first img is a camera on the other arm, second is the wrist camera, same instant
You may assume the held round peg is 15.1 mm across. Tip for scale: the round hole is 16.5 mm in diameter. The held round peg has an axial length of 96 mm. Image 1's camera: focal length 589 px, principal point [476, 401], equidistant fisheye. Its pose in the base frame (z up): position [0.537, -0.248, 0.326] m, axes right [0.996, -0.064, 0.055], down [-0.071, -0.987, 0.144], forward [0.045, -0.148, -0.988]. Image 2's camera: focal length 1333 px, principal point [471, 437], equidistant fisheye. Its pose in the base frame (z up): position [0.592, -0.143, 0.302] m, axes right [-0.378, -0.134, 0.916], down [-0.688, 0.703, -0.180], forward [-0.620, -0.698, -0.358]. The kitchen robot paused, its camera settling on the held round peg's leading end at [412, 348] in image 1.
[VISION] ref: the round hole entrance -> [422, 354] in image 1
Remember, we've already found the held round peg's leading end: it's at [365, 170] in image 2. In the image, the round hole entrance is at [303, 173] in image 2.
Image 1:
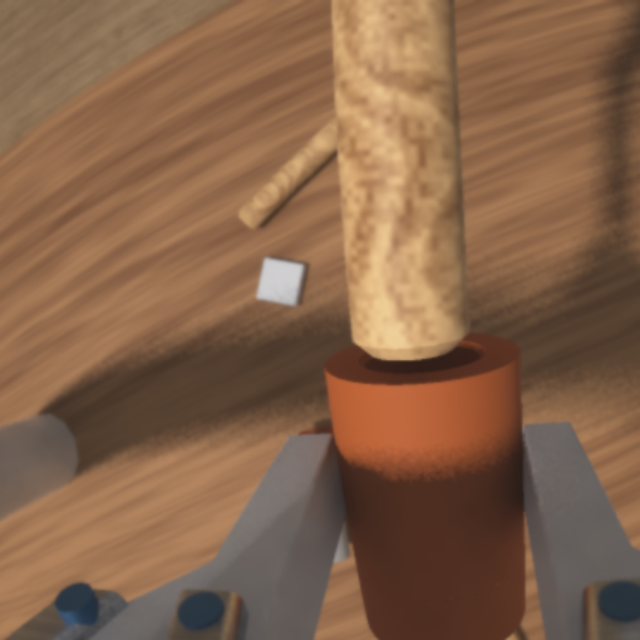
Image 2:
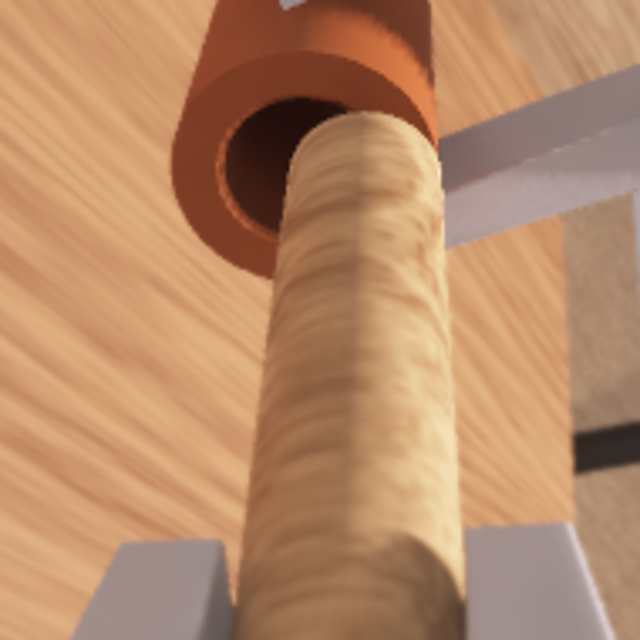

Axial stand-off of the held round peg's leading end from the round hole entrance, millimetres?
2.6 mm
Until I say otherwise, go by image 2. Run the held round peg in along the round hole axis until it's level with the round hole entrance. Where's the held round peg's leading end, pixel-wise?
[365, 157]
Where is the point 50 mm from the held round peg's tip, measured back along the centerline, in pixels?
[352, 519]
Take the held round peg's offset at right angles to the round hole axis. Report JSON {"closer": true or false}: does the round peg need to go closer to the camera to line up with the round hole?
{"closer": false}
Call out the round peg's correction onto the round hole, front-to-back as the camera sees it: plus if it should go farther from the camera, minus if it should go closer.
+2.4 mm
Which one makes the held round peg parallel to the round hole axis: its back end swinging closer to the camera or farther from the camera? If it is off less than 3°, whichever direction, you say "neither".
neither
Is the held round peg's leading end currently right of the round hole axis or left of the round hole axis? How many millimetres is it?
Right, 6.2 mm
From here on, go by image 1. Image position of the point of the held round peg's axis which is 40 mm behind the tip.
[394, 37]
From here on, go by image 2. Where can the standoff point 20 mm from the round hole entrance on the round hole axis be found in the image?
[291, 283]
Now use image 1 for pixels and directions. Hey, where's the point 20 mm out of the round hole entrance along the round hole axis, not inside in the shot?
[411, 211]
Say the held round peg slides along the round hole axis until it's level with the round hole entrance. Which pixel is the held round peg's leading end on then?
[413, 367]
